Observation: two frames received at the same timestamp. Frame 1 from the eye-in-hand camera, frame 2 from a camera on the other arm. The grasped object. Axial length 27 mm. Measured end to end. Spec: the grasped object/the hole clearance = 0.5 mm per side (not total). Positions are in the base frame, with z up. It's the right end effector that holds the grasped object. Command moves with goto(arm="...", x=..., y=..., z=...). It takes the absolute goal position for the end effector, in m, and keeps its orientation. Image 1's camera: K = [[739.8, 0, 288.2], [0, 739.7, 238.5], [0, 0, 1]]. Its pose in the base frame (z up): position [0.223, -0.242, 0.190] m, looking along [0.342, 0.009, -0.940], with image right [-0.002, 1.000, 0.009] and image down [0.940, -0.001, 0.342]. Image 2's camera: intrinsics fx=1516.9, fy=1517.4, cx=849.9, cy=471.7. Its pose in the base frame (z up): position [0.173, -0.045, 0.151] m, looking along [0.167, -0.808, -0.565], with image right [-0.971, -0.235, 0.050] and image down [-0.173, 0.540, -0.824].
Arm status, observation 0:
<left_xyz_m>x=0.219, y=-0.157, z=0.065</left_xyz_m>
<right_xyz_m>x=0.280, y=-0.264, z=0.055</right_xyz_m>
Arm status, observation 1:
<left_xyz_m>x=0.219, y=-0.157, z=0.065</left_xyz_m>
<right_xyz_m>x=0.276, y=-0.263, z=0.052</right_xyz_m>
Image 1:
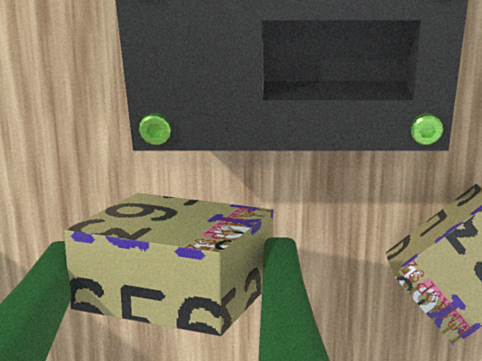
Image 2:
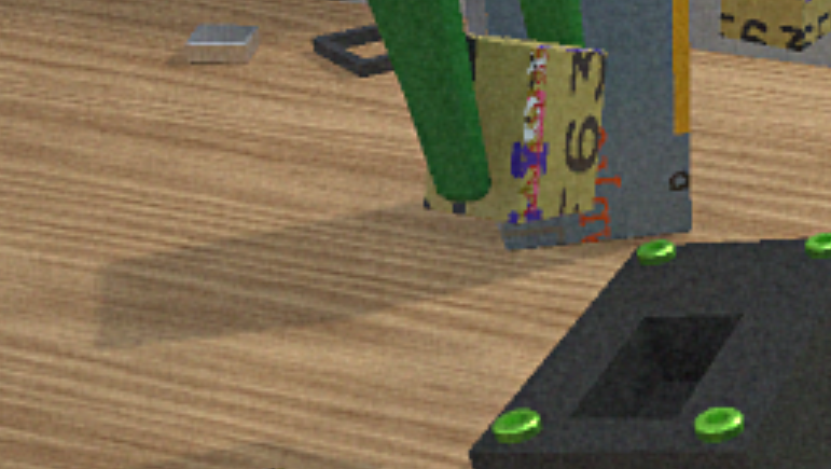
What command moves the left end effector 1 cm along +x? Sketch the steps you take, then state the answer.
Now at x=0.219, y=-0.157, z=0.065
Move by x=0.010, y=0.000, z=0.000
x: 0.219 + 0.010 = 0.229
y: -0.157 + 0.000 = -0.157
z: 0.065 + 0.000 = 0.065
=> goto(arm="left", x=0.229, y=-0.157, z=0.065)
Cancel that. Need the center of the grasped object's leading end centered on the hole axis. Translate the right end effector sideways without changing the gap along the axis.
goto(arm="right", x=0.244, y=-0.235, z=0.059)
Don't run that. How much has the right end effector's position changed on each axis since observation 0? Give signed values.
x=-0.004, y=0.001, z=-0.003
